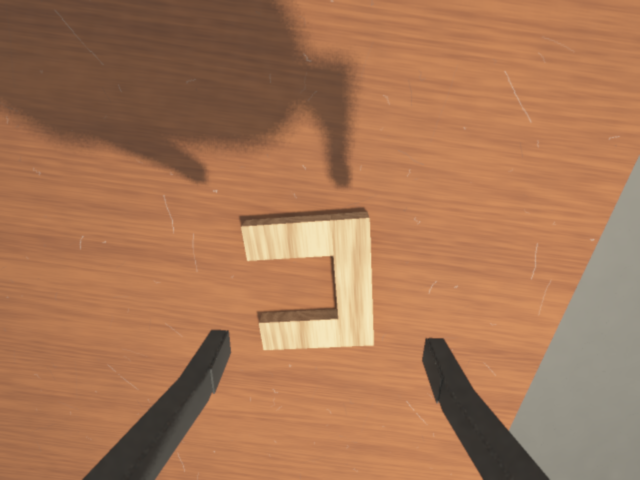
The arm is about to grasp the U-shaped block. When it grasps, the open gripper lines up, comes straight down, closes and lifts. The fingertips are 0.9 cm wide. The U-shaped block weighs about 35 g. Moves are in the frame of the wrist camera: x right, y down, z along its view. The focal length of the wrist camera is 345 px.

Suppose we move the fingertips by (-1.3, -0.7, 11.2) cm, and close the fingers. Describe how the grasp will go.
A finger hits the U-shaped block on the way in.
